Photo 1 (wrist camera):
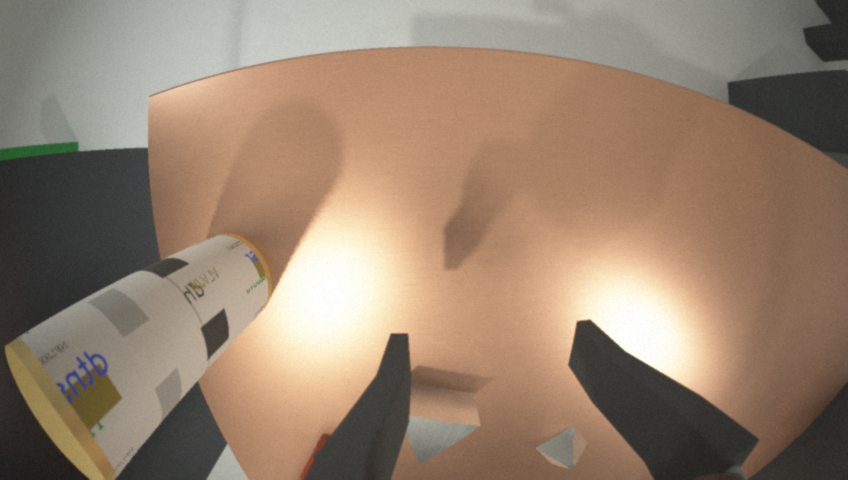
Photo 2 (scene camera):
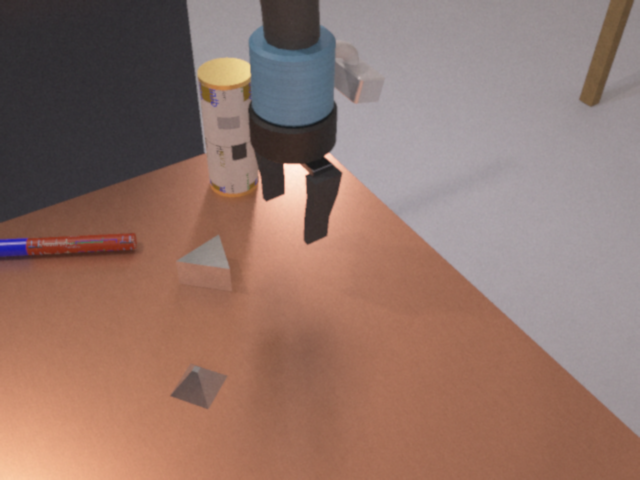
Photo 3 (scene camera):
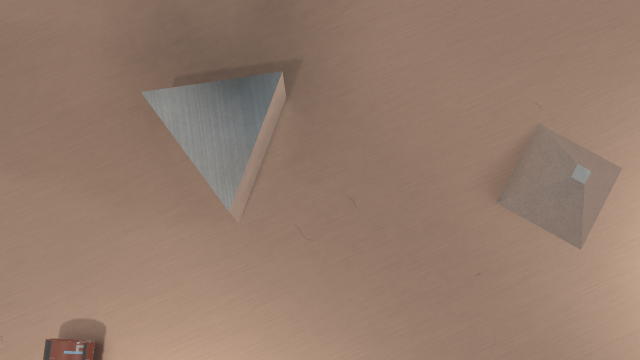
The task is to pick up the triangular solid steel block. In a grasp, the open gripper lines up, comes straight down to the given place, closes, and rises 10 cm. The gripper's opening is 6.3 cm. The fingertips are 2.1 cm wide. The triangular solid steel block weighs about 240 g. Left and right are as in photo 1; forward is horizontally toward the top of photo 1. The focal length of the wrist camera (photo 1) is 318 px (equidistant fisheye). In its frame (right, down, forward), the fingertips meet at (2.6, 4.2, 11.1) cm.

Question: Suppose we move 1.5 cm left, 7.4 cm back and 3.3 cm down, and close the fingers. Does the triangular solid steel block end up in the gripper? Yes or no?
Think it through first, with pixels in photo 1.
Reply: Open fingertips: (388, 425) and (497, 420)
Their height above the table: 2.2 cm
Way in: clear.
The fingers overlap it by 0.7 cm from their tips.
Width at the pads: 4.3 cm
Once gripped, the pads press on it about 5° from head-on.
Weight: about 240 g
Center of mass: (432, 419), 0.6 cm horizontally from the middle of where it's gripped
The pads can hold that.
Answer: Yes
